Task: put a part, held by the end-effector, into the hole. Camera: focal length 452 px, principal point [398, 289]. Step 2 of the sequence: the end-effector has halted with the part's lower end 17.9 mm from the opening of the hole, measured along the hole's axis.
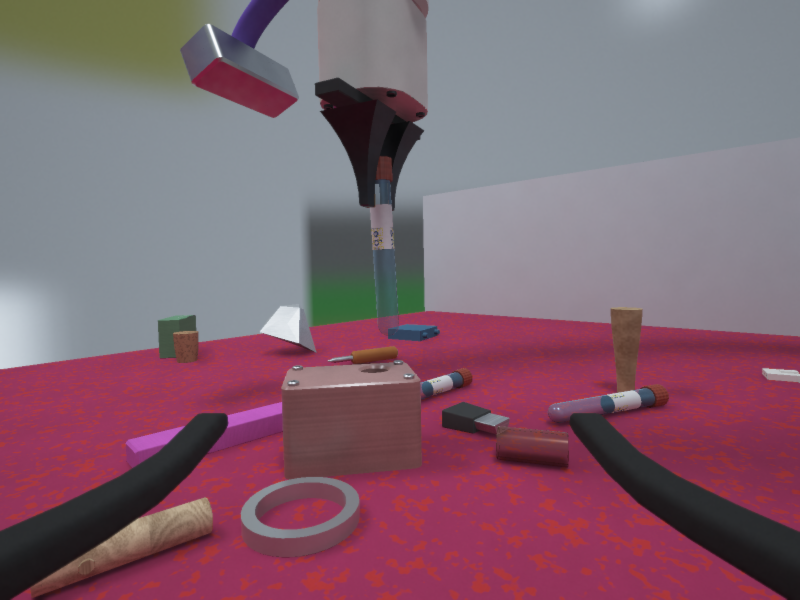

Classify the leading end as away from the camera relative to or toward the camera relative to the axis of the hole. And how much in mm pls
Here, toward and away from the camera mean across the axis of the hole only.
Unclear from this view: somewhere between 4 mm toward and 7 mm away. A closer look or another angle would help.

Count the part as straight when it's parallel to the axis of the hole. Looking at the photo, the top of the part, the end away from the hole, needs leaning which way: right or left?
right

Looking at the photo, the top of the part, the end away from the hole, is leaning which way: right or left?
left

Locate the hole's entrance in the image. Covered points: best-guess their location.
[374, 368]

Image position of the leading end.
[389, 335]

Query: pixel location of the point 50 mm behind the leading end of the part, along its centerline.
[383, 241]

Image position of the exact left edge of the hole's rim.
[360, 369]

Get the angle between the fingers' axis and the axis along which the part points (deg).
3 degrees

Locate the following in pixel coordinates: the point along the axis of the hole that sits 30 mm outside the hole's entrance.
[373, 313]

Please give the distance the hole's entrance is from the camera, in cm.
24.7 cm

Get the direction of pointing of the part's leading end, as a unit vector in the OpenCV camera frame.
[0.06, 1.00, 0.06]

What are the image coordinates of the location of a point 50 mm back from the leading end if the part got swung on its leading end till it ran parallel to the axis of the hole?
[387, 241]

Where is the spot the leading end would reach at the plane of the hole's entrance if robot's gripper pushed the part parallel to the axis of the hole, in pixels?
[389, 368]
